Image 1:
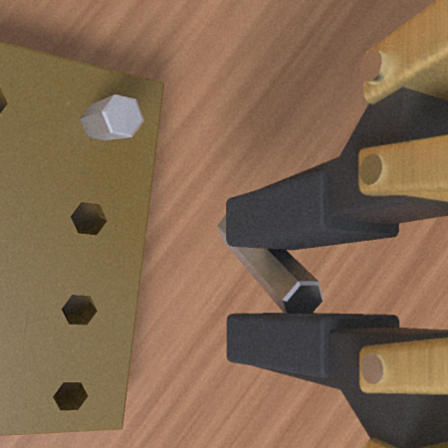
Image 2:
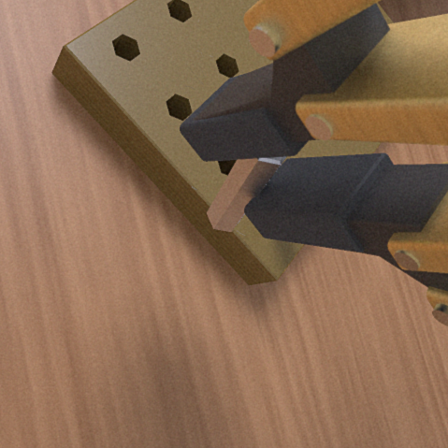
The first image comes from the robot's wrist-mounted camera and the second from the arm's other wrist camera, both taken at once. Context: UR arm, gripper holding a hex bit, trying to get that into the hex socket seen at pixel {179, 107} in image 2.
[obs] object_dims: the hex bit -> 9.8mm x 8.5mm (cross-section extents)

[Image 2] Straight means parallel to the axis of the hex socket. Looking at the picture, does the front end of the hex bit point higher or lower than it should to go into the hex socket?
lower
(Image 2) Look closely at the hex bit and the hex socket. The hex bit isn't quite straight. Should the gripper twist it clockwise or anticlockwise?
clockwise
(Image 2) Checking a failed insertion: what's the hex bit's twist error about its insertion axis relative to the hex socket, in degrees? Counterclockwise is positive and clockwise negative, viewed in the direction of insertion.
3°
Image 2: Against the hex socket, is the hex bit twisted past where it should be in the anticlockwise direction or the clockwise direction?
anticlockwise
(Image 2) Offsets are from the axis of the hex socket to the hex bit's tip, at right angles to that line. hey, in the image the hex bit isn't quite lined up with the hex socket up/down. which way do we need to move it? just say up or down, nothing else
up
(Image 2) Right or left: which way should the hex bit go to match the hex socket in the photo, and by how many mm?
Left, 3.1 mm
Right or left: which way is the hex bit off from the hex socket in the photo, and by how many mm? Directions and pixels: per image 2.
Right, 3.1 mm
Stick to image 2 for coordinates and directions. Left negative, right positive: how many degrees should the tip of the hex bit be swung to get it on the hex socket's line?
-12°
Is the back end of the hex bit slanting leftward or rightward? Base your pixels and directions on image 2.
It slants leftward.
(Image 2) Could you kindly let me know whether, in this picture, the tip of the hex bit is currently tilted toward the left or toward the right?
The tip is tilted toward the right.
